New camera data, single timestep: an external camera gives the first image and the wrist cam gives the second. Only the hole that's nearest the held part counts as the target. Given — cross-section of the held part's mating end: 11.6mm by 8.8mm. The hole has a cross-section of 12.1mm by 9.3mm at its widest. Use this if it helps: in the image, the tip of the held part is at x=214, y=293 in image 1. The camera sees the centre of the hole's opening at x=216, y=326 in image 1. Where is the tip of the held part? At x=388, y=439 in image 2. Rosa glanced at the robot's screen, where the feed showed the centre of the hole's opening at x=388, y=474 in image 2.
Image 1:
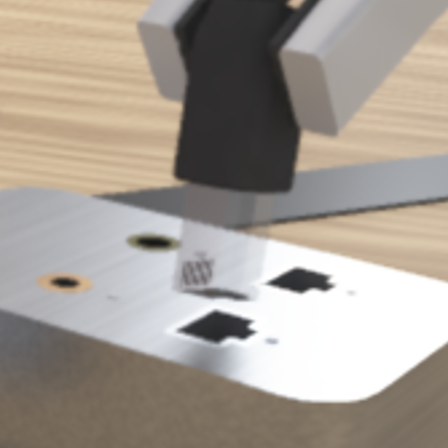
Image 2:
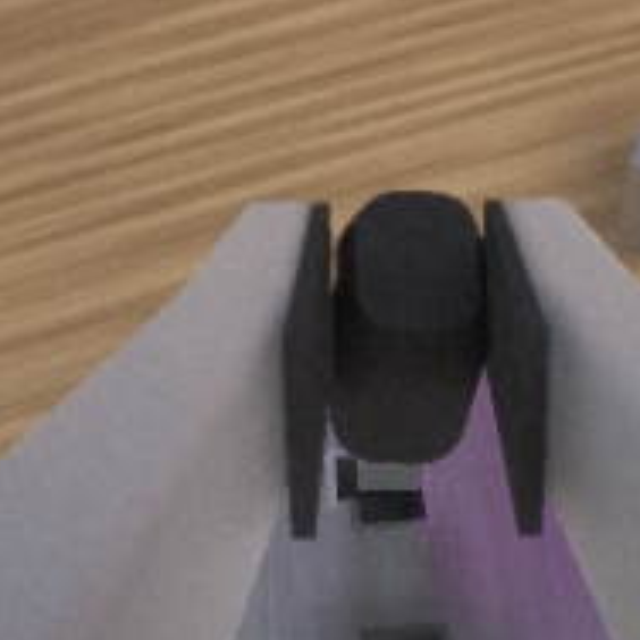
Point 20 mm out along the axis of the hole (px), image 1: x=230, y=189
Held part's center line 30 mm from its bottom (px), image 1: x=249, y=75
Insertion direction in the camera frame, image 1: [-0.04, 0.93, 0.37]
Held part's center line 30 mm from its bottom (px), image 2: x=408, y=314
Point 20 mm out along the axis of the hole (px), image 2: x=386, y=366
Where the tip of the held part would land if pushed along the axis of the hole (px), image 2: x=389, y=465
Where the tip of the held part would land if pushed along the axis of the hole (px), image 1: x=211, y=328

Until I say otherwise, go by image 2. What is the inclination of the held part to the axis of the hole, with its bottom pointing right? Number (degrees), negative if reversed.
-3.7

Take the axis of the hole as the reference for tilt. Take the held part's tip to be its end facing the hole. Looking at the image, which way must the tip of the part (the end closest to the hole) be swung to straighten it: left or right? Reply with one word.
right

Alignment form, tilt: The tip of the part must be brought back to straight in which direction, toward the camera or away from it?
The tip must be brought back 12.0° toward the camera.

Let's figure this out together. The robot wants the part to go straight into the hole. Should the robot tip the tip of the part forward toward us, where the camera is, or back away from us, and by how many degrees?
Forward toward us, 12.0 degrees.

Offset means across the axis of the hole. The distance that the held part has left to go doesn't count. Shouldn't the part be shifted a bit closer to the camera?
Yes

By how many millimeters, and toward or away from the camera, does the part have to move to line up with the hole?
1.2 mm toward the camera.

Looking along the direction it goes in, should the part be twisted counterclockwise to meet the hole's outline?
Yes.

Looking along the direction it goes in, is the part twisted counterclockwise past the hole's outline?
No.

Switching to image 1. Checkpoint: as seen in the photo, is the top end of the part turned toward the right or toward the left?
right

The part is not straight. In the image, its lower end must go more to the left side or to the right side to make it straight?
right

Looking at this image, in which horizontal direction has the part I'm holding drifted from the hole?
To the left.

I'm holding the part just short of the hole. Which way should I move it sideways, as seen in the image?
Right.
